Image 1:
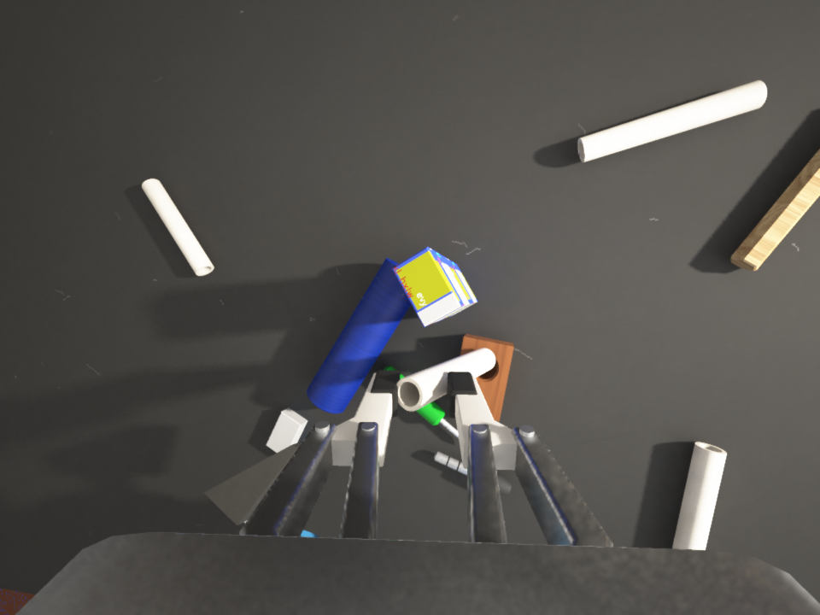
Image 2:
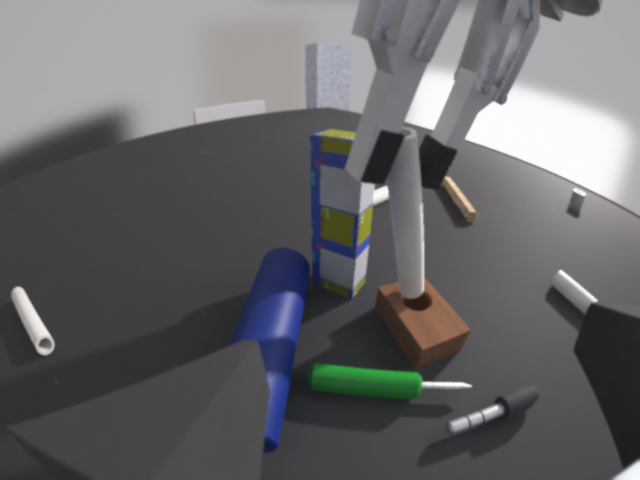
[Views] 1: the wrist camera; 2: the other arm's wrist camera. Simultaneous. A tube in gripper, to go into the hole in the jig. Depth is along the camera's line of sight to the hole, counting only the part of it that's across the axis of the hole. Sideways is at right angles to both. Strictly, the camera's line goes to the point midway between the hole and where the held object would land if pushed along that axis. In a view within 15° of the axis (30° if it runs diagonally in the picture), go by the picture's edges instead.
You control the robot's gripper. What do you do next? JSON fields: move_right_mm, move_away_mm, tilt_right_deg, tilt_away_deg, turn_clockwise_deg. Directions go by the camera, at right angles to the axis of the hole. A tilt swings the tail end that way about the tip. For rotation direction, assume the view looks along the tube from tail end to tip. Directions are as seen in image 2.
{"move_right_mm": 4.4, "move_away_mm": -3.8, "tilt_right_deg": 10, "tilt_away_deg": 13, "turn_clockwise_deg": 0}
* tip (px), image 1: (484, 359)
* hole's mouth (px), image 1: (483, 367)
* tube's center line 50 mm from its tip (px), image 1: (449, 375)
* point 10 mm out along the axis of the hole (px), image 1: (482, 370)
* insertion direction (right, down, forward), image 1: [0.26, -0.04, 0.97]
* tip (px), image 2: (411, 288)
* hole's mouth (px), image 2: (416, 299)
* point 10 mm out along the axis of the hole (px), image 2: (420, 285)
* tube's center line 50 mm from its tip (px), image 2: (407, 216)
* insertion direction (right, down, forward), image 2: [0.00, 0.84, 0.55]
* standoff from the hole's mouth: 3.5 mm
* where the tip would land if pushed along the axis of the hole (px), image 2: (410, 293)
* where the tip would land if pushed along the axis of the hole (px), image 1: (484, 358)
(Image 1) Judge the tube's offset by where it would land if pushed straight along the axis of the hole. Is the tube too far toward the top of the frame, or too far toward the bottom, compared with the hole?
Too far toward the top
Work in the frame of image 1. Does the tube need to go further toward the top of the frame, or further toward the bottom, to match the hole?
Further toward the bottom
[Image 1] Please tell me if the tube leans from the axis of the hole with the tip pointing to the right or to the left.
right
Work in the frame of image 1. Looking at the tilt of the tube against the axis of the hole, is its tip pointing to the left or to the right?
right
